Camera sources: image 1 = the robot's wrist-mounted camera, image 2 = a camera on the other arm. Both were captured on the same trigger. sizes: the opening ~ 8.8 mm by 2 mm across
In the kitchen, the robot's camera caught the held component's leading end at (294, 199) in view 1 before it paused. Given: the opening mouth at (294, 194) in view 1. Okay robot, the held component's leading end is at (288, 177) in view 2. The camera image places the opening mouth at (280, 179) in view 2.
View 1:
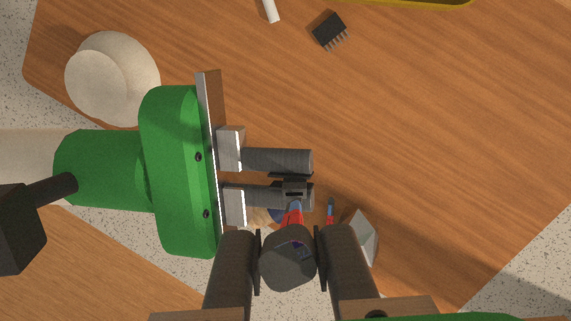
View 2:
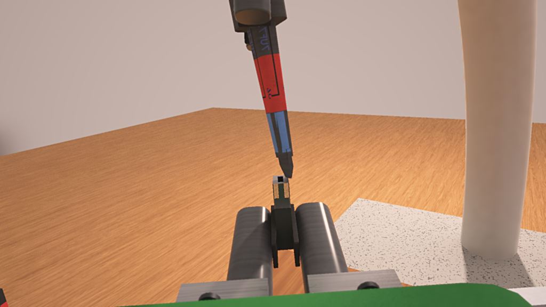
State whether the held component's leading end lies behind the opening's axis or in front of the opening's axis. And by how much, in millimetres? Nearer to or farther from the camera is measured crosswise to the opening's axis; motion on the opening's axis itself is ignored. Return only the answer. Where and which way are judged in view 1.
Behind, 2.9 mm
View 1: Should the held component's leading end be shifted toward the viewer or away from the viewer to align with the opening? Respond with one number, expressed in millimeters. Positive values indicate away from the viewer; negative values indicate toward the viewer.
-2.9
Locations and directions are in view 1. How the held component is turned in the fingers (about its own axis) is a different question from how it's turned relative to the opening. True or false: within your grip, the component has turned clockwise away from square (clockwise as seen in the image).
False
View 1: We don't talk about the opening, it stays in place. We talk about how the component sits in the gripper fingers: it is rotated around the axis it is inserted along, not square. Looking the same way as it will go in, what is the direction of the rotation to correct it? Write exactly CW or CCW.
CW
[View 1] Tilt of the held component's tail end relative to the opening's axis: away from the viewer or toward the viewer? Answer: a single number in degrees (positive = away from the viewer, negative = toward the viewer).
-6
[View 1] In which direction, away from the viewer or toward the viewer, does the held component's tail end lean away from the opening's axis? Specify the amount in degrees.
Toward, 6°
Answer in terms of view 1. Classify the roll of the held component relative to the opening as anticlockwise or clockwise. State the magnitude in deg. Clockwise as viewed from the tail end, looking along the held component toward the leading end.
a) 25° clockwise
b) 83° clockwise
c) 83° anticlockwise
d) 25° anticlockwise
d
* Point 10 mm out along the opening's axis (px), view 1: (293, 202)
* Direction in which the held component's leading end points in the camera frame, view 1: [0.05, -0.21, 0.98]
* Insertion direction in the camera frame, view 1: [0.05, -0.31, 0.95]
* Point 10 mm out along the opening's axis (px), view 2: (278, 151)
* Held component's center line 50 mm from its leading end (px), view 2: (262, 33)
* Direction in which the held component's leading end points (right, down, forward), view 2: [0.18, 0.97, 0.16]
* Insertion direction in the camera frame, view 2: [0.07, 0.99, 0.15]
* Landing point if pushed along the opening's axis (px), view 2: (288, 178)
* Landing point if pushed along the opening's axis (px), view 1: (294, 199)
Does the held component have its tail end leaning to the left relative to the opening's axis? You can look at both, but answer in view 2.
Yes
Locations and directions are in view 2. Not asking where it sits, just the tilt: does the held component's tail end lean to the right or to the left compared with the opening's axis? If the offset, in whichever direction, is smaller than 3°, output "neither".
Left
